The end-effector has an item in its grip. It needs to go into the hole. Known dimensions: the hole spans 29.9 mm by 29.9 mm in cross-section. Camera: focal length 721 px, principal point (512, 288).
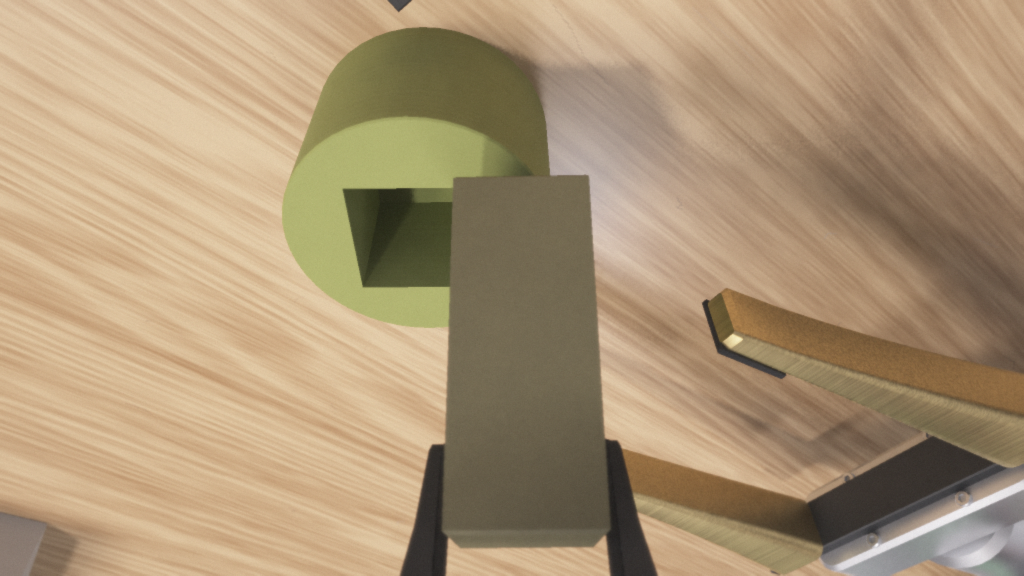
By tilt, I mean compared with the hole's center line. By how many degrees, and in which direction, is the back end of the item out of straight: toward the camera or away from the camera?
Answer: 22°, away from the camera
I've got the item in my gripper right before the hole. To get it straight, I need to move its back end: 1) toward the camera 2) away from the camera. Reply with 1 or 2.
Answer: 1
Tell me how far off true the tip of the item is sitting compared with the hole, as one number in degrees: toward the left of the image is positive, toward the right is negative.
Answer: 2°
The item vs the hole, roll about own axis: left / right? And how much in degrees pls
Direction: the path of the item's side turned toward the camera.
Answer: Left, 1°
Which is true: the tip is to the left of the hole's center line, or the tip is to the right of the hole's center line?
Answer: Right
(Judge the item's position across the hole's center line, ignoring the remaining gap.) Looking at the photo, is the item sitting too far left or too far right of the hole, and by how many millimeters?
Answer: Too far right, 22.0 mm
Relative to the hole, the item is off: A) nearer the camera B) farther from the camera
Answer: A
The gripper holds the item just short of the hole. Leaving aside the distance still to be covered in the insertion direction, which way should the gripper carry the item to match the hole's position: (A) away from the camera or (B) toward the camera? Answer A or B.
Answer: A
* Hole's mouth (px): (417, 240)
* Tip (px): (521, 209)
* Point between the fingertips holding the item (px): (524, 447)
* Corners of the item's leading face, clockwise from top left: (456, 177), (585, 174), (577, 236), (466, 238)
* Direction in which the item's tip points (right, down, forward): [-0.01, -0.91, 0.41]
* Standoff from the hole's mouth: 12.6 mm
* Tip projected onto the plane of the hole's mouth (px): (520, 173)
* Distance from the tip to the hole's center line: 30.3 mm
